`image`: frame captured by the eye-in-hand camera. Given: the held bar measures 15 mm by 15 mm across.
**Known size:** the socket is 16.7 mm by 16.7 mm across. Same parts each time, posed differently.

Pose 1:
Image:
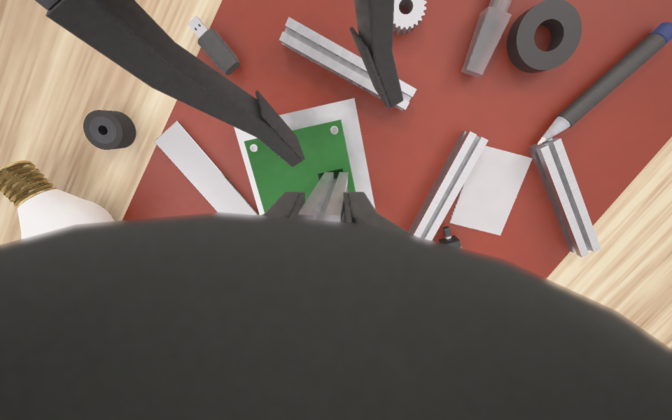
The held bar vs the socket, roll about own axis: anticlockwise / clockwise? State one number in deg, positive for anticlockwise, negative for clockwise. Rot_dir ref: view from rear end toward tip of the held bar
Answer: -12
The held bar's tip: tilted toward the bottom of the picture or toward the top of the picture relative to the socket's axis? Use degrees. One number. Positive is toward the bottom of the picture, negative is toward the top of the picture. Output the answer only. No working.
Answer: 0
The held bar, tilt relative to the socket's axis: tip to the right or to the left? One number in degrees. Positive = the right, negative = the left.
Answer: 3
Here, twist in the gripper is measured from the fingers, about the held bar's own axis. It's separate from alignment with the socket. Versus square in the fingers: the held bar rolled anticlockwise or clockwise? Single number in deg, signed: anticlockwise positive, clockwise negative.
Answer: 0
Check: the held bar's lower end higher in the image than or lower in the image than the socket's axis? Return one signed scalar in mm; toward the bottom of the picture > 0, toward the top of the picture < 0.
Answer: -0.4
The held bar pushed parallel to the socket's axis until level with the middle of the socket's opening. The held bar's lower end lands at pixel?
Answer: [336, 182]
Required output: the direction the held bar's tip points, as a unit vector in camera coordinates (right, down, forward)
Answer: [0.06, -0.27, 0.96]
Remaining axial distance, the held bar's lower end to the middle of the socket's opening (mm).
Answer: Can't tell exactly from nearly end-on: about 0 to 9 mm. A side view would settle it.

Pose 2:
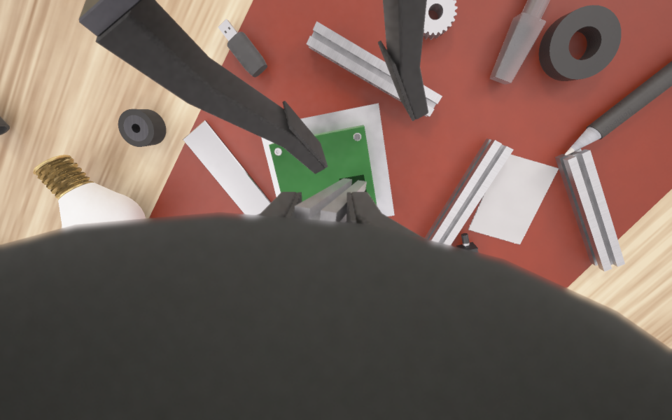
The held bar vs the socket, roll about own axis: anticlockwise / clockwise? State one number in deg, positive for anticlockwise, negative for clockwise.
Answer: -17
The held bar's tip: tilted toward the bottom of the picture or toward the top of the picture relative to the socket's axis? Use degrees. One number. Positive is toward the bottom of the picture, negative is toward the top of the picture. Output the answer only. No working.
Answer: 5
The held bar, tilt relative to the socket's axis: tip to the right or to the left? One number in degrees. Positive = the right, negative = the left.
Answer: 8
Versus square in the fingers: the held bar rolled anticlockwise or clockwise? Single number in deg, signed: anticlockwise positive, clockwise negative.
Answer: -7
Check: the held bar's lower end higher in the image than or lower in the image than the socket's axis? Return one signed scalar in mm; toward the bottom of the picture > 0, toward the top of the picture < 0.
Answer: 0.0
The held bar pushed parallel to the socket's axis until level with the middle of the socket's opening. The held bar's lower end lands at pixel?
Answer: [353, 188]
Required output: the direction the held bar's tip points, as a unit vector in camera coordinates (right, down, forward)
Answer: [0.20, -0.20, 0.96]
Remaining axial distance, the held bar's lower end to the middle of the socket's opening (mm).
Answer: Can't tell exactly from nearly end-on: about 0 to 13 mm. A side view would settle it.

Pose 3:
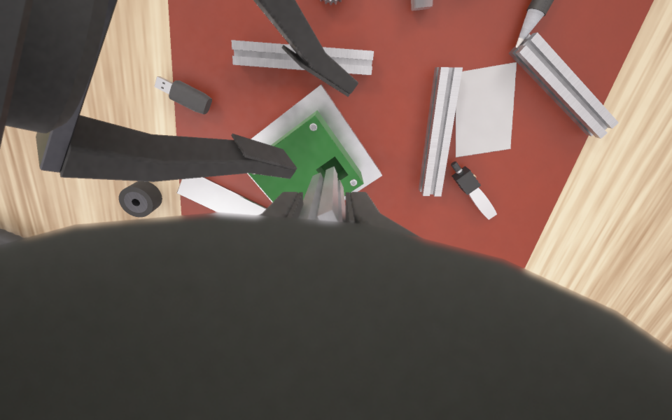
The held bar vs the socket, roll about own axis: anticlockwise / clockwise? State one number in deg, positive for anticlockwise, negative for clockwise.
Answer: -11
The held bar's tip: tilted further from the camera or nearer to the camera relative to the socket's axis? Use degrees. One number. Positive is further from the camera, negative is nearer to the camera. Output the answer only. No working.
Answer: 8
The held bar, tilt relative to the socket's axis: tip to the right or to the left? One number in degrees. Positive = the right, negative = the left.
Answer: 0
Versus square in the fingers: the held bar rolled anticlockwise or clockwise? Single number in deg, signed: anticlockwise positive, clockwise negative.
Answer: 24
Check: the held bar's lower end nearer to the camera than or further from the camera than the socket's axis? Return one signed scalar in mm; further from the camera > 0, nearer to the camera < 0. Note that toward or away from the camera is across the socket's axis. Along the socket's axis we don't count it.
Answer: -0.5
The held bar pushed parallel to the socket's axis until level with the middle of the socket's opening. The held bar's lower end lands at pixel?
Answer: [328, 171]
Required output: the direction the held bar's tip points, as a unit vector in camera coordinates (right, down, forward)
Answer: [0.00, -0.29, 0.96]
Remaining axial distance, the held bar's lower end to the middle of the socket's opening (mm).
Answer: 22.0 mm

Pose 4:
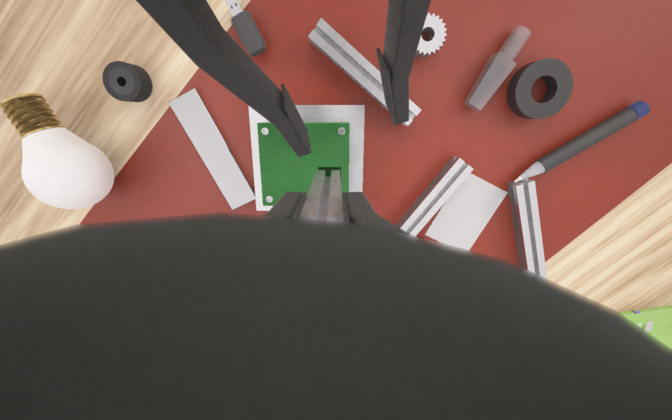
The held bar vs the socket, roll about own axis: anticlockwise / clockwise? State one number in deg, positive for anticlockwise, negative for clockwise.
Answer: 0
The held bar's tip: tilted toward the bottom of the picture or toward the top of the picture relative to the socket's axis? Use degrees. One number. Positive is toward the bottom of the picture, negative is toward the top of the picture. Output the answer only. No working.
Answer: 0
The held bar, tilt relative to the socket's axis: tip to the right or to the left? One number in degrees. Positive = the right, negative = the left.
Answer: 0
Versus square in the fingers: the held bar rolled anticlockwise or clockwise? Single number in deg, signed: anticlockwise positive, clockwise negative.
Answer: 0
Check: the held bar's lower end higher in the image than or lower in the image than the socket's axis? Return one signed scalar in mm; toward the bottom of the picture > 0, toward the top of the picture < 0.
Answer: -2.3
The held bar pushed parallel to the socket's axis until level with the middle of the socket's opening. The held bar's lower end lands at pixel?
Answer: [329, 175]
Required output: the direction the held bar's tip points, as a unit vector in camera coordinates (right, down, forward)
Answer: [0.00, -0.29, 0.96]
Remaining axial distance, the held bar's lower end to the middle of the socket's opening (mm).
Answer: Can't tell exactly from nearly end-on: about 6 to 29 mm. A side view would settle it.

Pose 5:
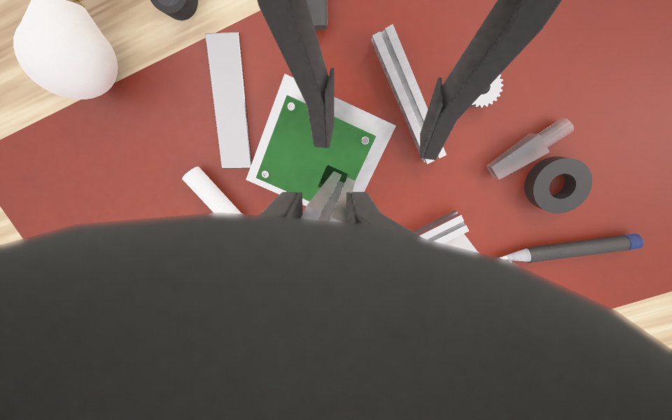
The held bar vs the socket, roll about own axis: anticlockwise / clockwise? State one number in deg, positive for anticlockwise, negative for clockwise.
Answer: 0
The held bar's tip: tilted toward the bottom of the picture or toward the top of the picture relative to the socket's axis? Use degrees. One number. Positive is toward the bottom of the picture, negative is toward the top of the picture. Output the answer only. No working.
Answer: 1
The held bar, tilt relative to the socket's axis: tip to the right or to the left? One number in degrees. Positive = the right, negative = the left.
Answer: 3
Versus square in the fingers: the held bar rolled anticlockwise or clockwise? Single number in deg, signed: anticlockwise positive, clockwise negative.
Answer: -24
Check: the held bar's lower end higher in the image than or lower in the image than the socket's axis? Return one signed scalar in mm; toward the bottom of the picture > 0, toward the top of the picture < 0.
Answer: 1.8
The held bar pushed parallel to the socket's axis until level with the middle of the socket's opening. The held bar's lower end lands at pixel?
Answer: [340, 183]
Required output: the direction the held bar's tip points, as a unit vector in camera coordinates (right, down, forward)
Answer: [0.09, -0.24, 0.97]
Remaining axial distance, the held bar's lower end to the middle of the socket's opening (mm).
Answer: Can't tell exactly from nearly end-on: about 0 to 17 mm. A side view would settle it.

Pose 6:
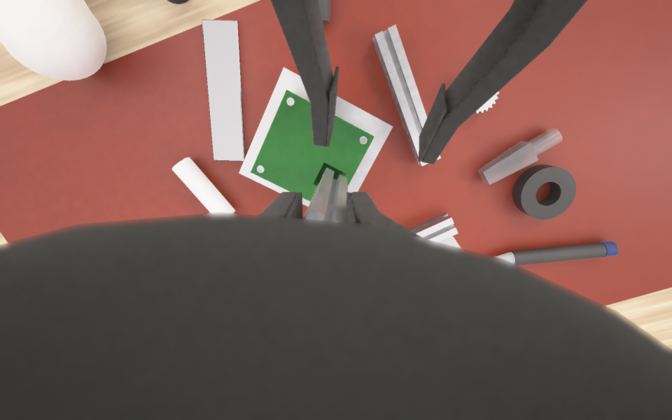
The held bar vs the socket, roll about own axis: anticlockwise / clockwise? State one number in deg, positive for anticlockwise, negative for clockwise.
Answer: 0
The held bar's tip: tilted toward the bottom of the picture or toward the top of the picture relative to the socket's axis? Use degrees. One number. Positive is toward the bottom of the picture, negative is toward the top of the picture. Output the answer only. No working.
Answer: 1
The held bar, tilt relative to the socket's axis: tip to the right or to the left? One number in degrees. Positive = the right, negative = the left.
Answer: 2
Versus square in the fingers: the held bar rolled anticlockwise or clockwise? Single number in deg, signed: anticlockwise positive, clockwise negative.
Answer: -27
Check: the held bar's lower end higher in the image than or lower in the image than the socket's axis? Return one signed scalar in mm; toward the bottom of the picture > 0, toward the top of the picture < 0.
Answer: 0.7
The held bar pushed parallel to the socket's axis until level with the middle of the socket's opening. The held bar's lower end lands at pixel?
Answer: [331, 179]
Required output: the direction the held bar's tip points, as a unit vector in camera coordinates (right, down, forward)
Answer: [0.03, -0.28, 0.96]
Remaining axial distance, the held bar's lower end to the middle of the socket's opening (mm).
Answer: Can't tell exactly from nearly end-on: about 0 to 17 mm. A side view would settle it.

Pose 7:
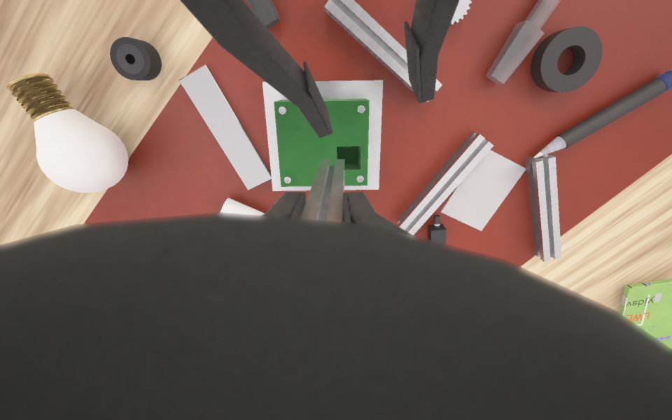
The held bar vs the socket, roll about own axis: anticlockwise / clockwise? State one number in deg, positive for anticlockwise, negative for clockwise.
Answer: -1
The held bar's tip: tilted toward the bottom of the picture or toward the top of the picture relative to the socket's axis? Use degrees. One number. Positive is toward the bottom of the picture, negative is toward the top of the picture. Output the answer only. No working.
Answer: -1
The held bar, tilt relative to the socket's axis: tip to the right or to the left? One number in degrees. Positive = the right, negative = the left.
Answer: 2
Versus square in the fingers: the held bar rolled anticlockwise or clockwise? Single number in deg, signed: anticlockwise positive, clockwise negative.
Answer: 0
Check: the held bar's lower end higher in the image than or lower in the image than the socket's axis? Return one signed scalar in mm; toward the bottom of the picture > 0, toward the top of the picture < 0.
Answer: 2.7
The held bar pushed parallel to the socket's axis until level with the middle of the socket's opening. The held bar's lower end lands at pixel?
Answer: [333, 162]
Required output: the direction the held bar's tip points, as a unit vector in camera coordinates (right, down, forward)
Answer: [0.04, -0.39, 0.92]
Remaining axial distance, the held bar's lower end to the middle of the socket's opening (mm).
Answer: Can't tell exactly from nearly end-on: about 7 to 31 mm. A side view would settle it.

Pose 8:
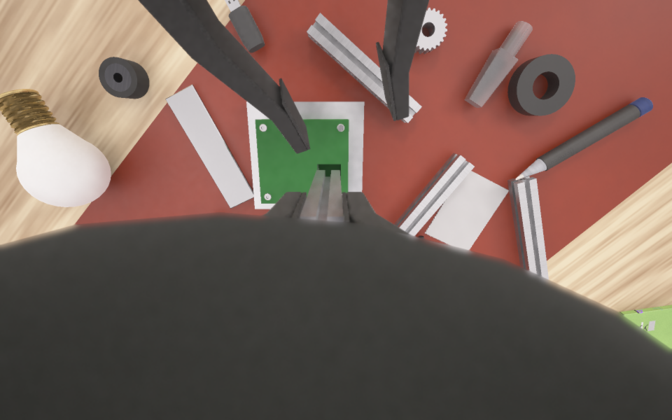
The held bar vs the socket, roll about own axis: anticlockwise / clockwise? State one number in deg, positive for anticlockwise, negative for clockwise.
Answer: 0
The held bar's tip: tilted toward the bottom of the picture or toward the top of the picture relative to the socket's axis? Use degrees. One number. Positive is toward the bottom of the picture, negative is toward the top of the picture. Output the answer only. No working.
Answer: 0
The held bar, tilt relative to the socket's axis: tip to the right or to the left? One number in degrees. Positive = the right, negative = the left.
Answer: 0
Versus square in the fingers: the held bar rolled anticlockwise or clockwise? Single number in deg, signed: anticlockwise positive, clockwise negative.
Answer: 0
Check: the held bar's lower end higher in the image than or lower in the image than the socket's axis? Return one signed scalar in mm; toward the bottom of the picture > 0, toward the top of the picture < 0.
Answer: 0.0
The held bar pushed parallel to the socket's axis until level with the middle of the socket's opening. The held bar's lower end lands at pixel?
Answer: [329, 176]
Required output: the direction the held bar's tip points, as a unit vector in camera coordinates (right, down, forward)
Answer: [0.00, -0.29, 0.96]
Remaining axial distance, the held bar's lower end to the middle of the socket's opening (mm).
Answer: Can't tell exactly from nearly end-on: about 4 to 27 mm. A side view would settle it.
